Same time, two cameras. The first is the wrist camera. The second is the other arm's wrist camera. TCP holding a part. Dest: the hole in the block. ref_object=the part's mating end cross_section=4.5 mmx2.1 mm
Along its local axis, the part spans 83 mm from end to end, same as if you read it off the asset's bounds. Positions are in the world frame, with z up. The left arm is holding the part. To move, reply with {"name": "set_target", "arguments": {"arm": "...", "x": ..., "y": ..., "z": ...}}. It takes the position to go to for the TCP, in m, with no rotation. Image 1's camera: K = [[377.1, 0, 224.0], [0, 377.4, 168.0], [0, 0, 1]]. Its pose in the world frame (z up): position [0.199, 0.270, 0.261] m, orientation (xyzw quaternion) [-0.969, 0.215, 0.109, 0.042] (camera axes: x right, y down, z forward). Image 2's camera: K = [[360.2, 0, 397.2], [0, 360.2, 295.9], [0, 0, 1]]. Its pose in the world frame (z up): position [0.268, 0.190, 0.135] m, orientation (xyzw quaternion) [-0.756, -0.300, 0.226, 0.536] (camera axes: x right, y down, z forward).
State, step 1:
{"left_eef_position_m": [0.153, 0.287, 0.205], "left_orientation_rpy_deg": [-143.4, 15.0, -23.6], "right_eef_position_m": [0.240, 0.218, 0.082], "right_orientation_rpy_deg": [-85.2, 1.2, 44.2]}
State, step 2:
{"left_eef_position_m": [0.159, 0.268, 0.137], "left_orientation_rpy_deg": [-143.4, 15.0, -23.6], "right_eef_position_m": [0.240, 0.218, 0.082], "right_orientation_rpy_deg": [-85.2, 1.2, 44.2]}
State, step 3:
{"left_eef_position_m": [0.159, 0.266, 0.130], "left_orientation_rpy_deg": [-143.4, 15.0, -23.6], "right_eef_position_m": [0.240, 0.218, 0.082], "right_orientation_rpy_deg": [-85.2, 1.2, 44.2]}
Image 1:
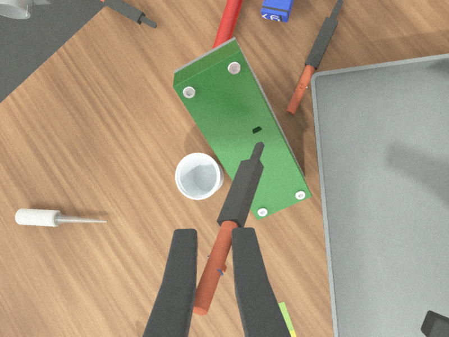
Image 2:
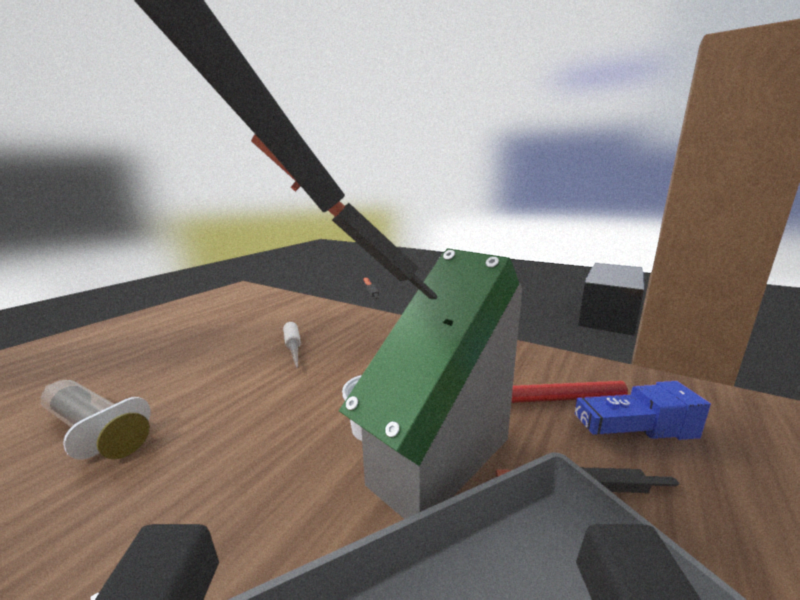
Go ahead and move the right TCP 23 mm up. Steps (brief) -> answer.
Now at [0.240, 0.218, 0.082]
Move by [0.000, 0.000, 0.023]
x: 0.240 + 0.000 = 0.240
y: 0.218 + 0.000 = 0.218
z: 0.082 + 0.023 = 0.105
So: {"name": "set_target", "arguments": {"arm": "right", "x": 0.240, "y": 0.218, "z": 0.105}}

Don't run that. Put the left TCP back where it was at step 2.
{"name": "set_target", "arguments": {"arm": "left", "x": 0.159, "y": 0.268, "z": 0.137}}
